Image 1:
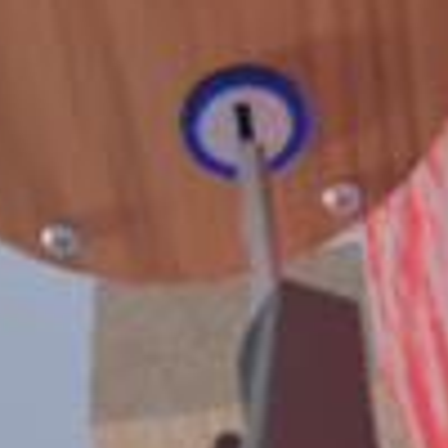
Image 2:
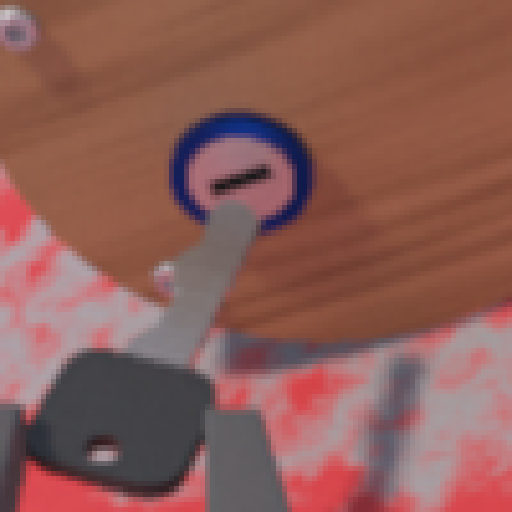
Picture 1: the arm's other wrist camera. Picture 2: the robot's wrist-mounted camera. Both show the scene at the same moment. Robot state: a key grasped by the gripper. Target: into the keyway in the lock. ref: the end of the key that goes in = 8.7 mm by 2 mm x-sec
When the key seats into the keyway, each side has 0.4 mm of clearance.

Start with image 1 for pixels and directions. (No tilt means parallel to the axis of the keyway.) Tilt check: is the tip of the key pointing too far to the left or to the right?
right
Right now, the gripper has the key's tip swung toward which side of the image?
Right
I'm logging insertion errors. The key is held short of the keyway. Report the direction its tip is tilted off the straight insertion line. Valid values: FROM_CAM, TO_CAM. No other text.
TO_CAM
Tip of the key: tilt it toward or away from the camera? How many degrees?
Away, 12.4°
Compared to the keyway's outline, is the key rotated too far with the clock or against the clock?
with
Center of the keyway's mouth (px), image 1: [245, 127]
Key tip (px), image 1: [247, 148]
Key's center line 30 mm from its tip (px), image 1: [266, 297]
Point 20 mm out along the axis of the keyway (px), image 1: [260, 196]
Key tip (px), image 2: [235, 205]
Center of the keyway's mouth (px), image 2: [240, 180]
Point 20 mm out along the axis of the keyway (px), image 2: [227, 269]
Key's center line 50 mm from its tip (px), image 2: [96, 469]
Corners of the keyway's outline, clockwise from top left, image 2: [206, 183], [267, 162], [275, 177], [214, 197]
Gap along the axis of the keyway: 6.4 mm
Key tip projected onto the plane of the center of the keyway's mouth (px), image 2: [239, 178]
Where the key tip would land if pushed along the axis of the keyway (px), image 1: [243, 127]
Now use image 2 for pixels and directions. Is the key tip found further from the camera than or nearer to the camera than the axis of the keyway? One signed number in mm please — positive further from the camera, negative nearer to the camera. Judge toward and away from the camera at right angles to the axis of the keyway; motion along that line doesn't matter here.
-0.3
